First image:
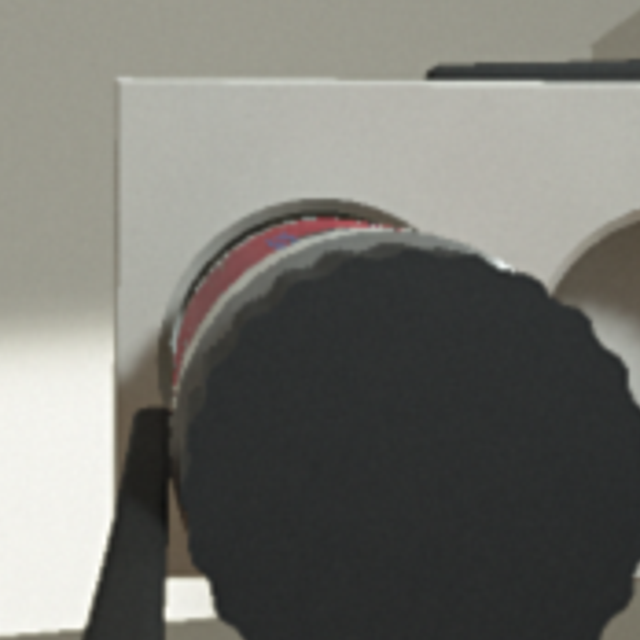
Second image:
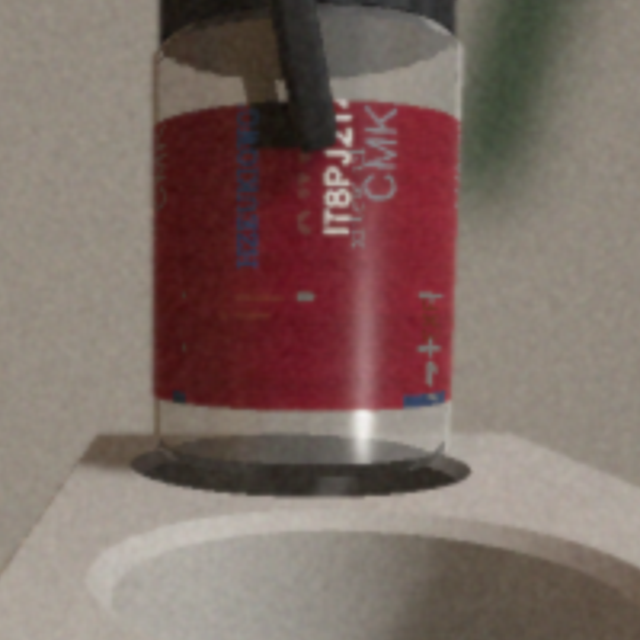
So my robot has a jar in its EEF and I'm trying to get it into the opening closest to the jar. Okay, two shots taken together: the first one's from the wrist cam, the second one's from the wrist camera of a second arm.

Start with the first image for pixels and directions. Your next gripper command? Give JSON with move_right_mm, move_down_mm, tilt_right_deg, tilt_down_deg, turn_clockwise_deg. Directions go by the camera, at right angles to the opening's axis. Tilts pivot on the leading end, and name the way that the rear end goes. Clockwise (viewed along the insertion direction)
{"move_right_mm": 0.5, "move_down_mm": 0.2, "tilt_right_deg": 0, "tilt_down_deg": 0, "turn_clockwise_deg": 0}
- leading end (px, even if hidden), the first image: x=318, y=361
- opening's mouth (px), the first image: x=320, y=361
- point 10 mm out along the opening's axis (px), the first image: x=329, y=372
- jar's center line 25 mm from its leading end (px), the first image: x=343, y=392
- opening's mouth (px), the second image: x=297, y=462
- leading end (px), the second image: x=298, y=452
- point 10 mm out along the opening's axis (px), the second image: x=298, y=396
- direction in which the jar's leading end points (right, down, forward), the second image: [0.00, 0.99, 0.12]
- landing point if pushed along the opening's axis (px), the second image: x=298, y=462
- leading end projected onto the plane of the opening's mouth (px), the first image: x=317, y=360
